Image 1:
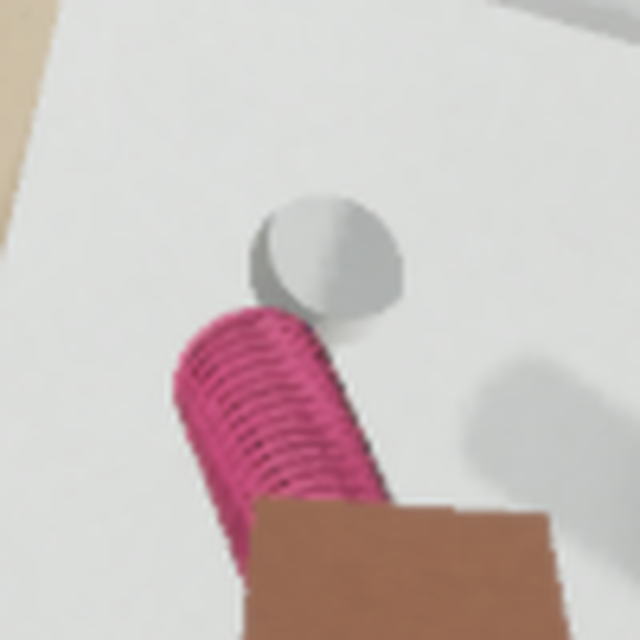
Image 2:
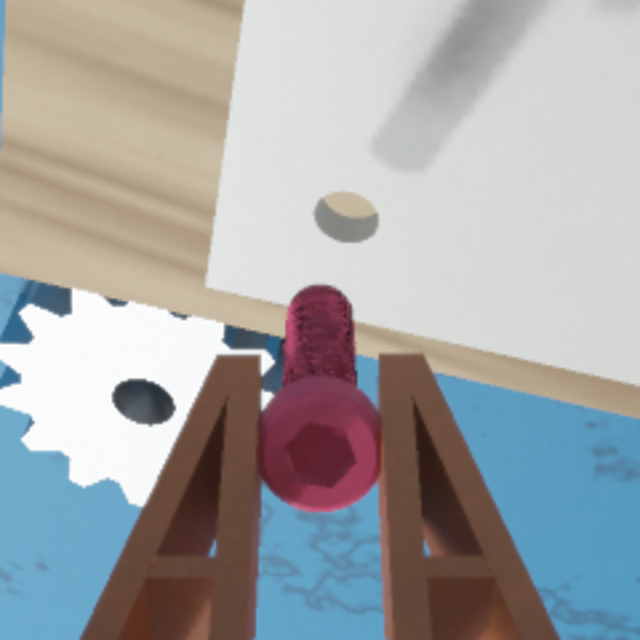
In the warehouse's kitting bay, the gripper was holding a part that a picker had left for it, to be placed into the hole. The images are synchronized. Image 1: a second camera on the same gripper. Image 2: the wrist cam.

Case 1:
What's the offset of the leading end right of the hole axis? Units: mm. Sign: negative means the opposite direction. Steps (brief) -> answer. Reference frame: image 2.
Leading end at (320, 314), hole at (346, 217)
Gap along the axis ≈ 13.7 mm
Pushed straight in, it lands at (345, 217)
Its miss has a component of 0.9 px left
Scale that way ≈ 10.67 px/mm
Offset = 0.9 / 10.67 = 0.1 mm
=> -0.1
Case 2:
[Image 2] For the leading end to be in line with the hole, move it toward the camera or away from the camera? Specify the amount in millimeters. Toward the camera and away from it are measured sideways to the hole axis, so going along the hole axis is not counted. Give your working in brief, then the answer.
Image 2: leading end at (320, 314), hole at (346, 217)
Image 1: leading end at (250, 374), hole at (326, 271)
Let g be the gap along the axis, d the offset away from image 2's camera, and s the offset to the right in image 2
s ≈ -0.1 mm
In image 2 it looks 8.8 mm out along the axis: 0.64 g + 0.77 d = 8.8
In image 1 it looks -0.1 mm across the axis (right is positive): -0.95 d + 0.3 s = -0.1
Solving: g = 13.7 mm, d = 0.1 mm
=> Toward, 0.1 mm
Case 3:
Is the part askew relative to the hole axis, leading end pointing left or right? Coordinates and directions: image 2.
Left
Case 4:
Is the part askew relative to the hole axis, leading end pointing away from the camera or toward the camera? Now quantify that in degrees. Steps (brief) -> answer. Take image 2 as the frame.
If it were straight, the part would be seen about 43° from end-on
It's seen about 17° from end-on
Its rear end leans 43 - 17 = 26° toward the camera, so its leading end points away from the camera
=> Away, 26°
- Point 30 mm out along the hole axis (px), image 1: (144, 524)
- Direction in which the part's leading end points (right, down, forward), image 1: [-0.22, -0.50, 0.84]
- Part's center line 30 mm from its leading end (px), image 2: (320, 437)
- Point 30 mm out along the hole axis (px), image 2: (286, 444)
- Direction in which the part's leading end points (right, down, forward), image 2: [0.00, -0.29, 0.96]
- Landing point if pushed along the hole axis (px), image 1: (325, 269)
